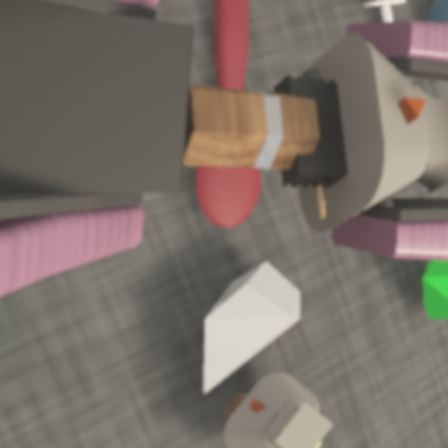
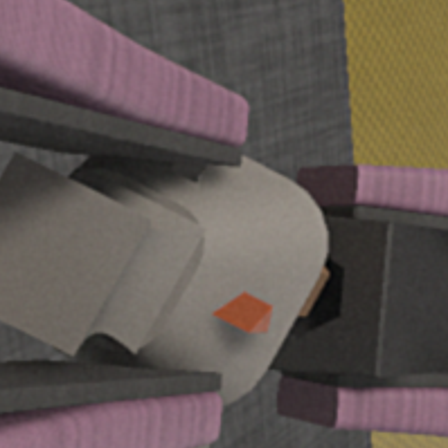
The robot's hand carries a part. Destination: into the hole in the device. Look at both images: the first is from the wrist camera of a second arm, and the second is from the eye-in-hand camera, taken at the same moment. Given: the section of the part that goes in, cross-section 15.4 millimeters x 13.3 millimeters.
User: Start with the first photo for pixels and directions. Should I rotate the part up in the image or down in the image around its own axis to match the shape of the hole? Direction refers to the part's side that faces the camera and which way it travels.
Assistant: down
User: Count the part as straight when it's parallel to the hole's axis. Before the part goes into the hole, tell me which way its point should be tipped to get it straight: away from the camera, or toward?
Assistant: Toward
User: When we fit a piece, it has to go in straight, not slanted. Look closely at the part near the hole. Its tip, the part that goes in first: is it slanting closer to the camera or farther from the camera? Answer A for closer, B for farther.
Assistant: B
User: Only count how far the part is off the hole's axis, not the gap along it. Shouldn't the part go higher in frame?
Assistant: Yes
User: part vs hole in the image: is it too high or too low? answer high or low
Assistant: low
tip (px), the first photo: (179, 123)
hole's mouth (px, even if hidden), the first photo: (151, 110)
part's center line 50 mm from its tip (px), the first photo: (432, 140)
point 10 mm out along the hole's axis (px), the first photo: (212, 113)
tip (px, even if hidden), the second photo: (283, 276)
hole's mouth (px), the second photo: (298, 289)
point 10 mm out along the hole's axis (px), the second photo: (263, 288)
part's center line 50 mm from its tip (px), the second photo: (65, 255)
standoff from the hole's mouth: 4.6 mm
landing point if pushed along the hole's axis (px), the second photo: (298, 277)
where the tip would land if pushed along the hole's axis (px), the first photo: (150, 122)
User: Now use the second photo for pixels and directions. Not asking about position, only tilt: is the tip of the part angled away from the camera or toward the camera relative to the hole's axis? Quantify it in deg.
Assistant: away, 3.5°
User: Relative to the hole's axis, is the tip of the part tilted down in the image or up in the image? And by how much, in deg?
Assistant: down, 0.7°
